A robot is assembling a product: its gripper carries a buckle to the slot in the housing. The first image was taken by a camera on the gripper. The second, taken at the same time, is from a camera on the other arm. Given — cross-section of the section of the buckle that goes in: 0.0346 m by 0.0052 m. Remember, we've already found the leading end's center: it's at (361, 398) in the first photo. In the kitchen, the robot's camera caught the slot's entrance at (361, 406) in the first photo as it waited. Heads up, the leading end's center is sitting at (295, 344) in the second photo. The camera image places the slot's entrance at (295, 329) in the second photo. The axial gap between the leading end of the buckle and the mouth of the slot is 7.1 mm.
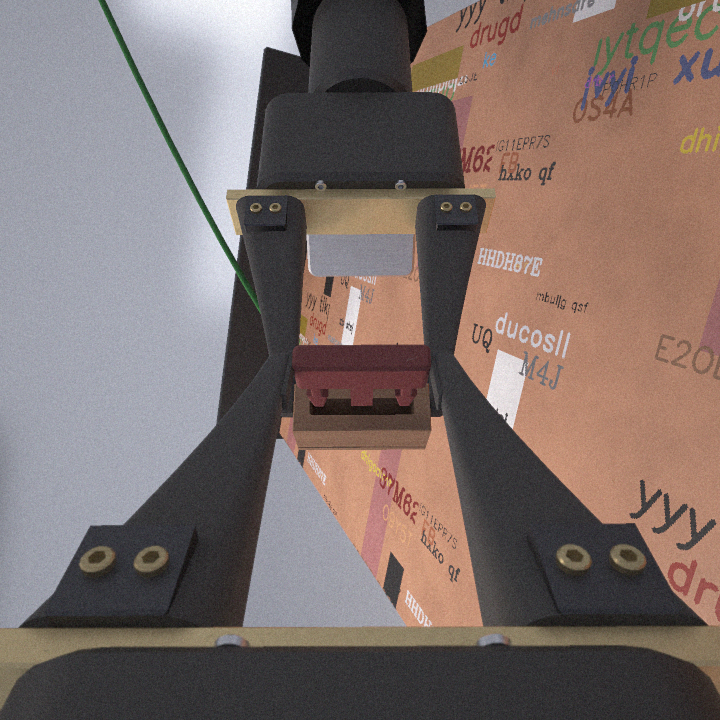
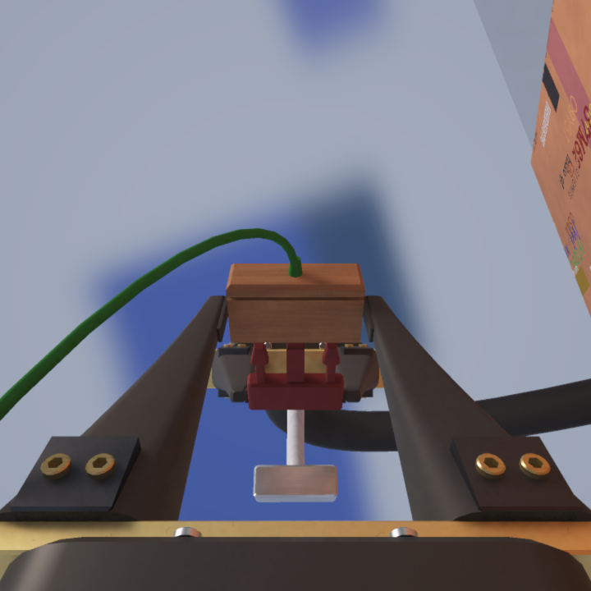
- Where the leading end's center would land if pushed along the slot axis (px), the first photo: (361, 406)
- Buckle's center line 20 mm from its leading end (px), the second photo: (295, 382)
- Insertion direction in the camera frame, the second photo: [0.00, -0.83, -0.55]
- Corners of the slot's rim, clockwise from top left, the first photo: (309, 398), (413, 398), (414, 414), (309, 415)
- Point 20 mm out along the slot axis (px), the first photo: (361, 383)
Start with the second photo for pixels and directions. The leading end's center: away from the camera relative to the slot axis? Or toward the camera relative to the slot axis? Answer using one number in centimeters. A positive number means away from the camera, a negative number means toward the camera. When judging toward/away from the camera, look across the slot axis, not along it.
0.00
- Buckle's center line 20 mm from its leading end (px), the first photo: (361, 374)
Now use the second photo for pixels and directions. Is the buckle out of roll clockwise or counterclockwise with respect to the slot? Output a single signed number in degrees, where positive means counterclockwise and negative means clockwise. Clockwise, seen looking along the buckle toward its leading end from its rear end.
0
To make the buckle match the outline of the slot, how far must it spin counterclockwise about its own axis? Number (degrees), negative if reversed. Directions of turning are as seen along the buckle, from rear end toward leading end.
0
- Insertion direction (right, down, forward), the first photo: [0.00, 0.42, 0.91]
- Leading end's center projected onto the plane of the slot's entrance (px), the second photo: (295, 329)
